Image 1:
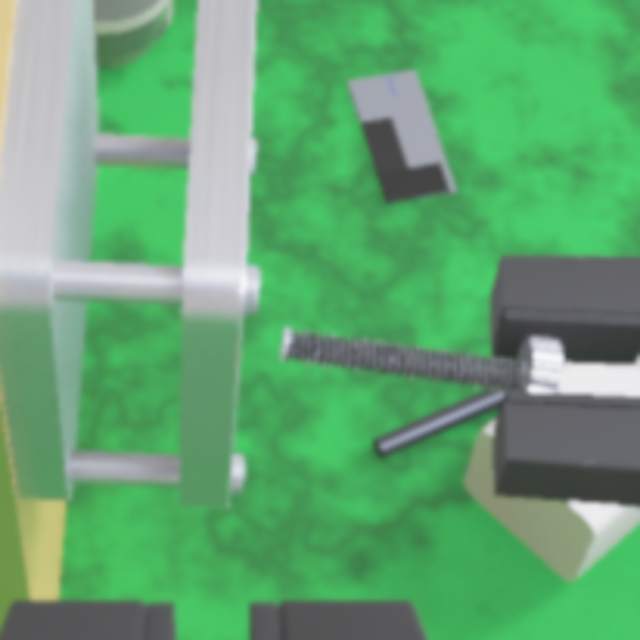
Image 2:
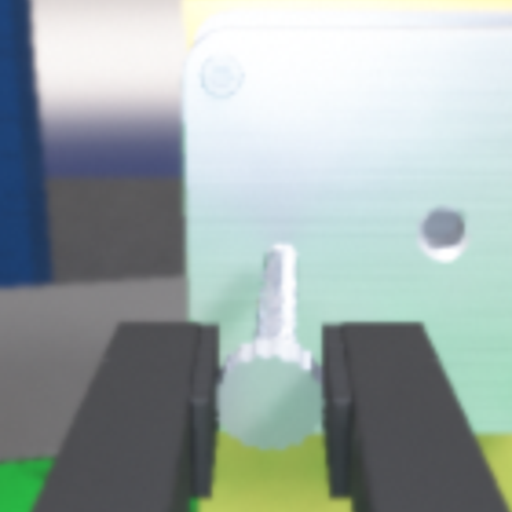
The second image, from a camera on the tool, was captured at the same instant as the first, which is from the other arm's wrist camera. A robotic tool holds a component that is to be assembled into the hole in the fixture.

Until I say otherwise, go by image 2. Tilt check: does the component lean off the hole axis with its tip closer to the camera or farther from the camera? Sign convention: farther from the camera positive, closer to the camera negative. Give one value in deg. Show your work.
If it were straight, the component would be seen about 17° from end-on
It's seen about 23° from end-on
Its rear end leans 23 - 17 = 6° farther from the camera, so its tip points closer to the camera
Answer: -6

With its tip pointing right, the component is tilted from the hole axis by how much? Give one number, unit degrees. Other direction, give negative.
4
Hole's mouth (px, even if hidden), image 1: (244, 199)
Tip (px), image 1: (283, 344)
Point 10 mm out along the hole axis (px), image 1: (313, 202)
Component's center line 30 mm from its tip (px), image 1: (490, 373)
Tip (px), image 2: (281, 260)
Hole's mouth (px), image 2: (444, 232)
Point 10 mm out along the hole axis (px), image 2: (454, 252)
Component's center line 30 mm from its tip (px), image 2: (272, 365)
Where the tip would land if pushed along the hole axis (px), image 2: (280, 247)
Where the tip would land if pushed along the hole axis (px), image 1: (239, 342)

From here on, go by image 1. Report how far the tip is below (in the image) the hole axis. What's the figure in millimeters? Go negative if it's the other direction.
20.1

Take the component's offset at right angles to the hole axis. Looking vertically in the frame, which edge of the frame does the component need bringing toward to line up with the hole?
The top edge
